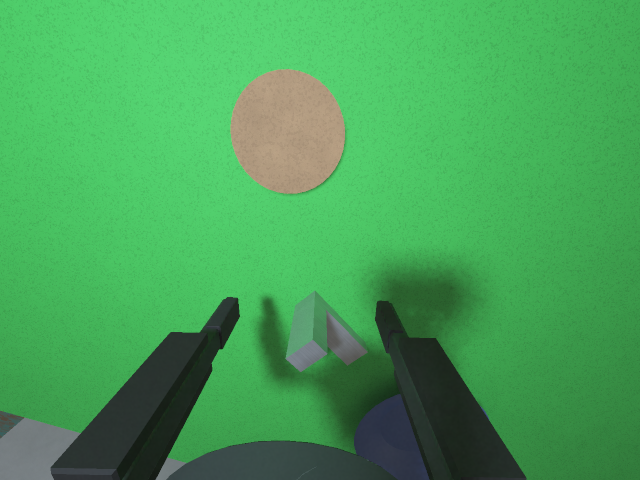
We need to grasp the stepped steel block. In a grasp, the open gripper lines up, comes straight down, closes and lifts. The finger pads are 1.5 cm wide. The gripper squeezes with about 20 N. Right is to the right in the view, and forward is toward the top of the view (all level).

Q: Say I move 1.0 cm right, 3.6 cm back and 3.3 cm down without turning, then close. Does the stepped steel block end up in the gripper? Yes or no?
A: Yes

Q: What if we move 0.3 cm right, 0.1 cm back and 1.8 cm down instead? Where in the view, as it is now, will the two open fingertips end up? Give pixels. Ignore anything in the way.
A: (250, 295) and (374, 298)

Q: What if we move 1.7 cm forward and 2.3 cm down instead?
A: (246, 272) and (371, 275)

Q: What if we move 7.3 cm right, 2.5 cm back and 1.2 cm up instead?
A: (336, 346) and (475, 350)

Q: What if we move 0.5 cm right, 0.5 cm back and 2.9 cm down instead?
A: (256, 293) and (373, 296)

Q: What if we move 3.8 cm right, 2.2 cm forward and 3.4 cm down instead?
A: (294, 261) and (413, 264)

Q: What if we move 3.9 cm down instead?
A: (253, 282) and (366, 285)

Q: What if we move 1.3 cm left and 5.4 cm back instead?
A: (230, 364) and (355, 367)
